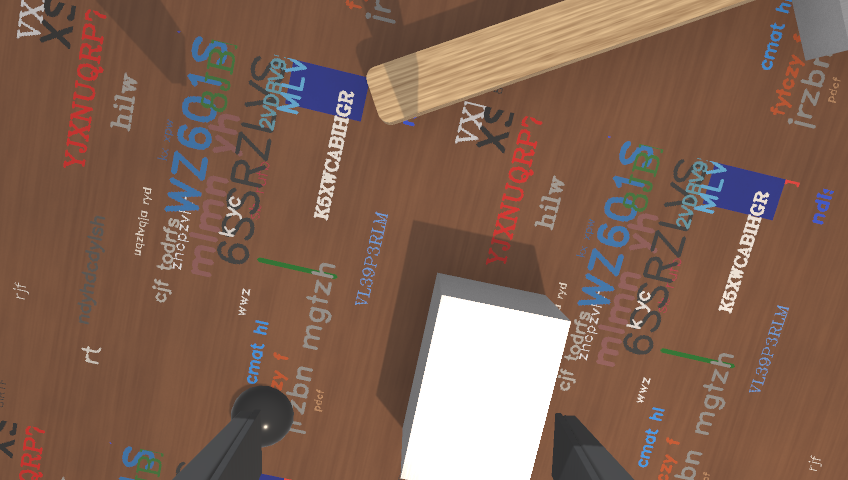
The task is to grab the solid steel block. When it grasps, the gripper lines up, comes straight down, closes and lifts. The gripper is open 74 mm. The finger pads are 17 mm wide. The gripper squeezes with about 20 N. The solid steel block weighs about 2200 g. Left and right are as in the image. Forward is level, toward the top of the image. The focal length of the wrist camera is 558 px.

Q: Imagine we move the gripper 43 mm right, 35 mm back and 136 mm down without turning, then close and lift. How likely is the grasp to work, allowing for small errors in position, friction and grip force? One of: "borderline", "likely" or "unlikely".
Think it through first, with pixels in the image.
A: Open fingertips: [423, 369] and [569, 371]
Their height above the table: 28 mm
Way in: a finger hits the solid steel block at [421, 385].
Answer: unlikely

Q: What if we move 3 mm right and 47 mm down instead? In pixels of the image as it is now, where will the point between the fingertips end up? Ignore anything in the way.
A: [419, 372]

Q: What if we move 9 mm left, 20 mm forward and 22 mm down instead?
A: [376, 340]
